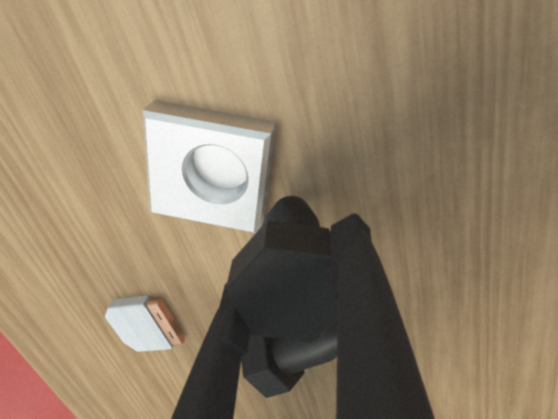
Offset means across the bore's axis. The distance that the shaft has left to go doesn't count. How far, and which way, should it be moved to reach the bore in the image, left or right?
30.2 mm left
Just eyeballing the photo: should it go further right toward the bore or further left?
It should go further left.
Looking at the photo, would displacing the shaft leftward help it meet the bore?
Yes
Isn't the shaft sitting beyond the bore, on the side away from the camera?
Yes
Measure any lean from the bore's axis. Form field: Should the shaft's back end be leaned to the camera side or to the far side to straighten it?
The back end should be leaned 8° to the far side.
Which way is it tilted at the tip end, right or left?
left
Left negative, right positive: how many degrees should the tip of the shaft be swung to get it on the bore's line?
5°
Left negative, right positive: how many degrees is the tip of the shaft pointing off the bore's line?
-5°
